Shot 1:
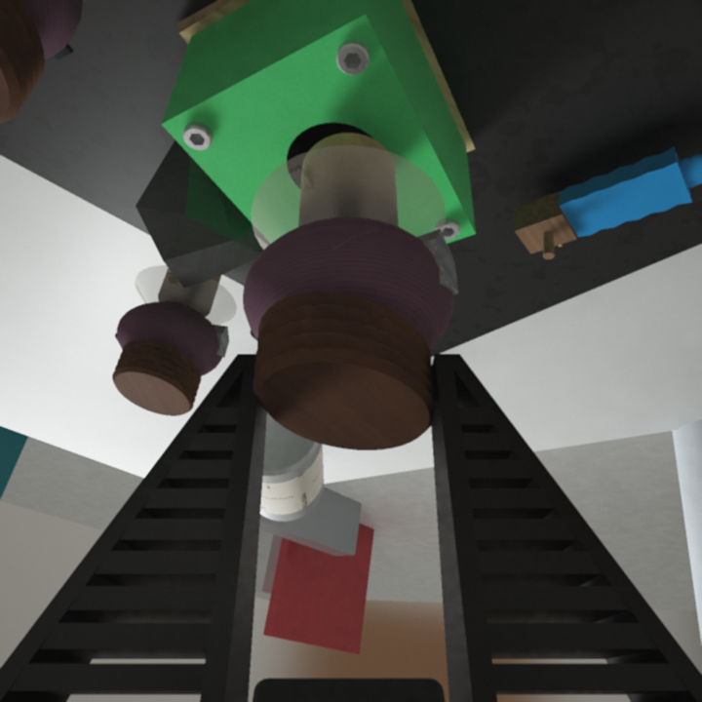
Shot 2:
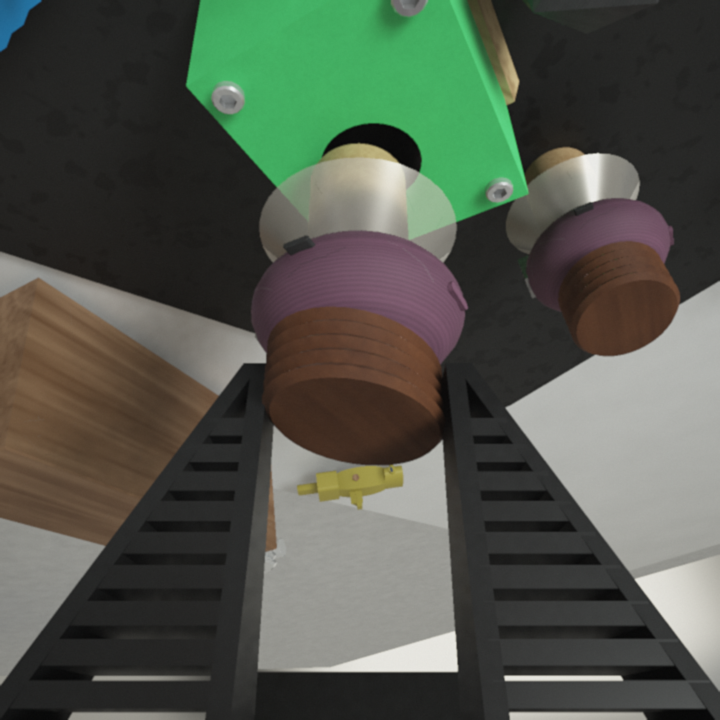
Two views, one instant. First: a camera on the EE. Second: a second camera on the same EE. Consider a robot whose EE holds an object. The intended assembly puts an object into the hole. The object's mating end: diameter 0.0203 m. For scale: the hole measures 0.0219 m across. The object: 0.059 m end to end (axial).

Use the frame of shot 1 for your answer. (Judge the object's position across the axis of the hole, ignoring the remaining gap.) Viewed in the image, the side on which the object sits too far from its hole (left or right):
Right

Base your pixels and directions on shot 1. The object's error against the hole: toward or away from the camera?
Toward

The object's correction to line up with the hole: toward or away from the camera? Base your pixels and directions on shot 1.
Away

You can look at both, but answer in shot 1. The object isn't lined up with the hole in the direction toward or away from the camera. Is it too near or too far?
Too near

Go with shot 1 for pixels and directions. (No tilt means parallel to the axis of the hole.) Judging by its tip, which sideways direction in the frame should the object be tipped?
Right
